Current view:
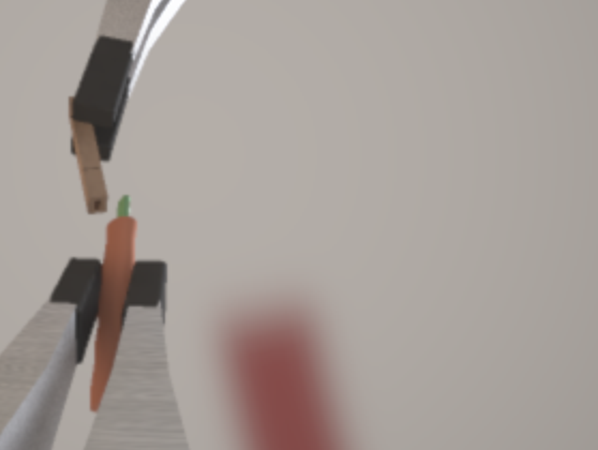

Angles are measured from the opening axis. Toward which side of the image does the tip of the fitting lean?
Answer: Right

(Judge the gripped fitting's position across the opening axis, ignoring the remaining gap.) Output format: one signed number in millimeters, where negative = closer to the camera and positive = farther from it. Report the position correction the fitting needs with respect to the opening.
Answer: 7.0

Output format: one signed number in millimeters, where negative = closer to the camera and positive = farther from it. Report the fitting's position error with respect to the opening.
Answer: -7.0

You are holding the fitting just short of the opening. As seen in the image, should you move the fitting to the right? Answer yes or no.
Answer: No
